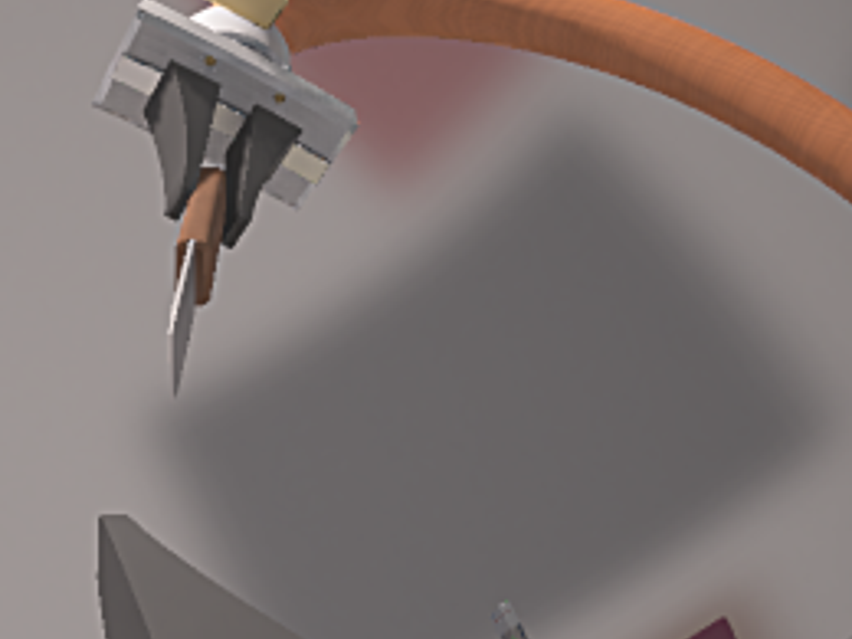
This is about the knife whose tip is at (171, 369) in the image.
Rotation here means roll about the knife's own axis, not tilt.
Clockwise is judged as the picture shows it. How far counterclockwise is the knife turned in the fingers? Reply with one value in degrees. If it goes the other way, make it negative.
29
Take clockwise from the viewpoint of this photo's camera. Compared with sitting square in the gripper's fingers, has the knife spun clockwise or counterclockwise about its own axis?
Counterclockwise
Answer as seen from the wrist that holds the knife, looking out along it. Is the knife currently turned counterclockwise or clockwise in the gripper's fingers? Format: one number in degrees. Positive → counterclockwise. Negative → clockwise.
-29
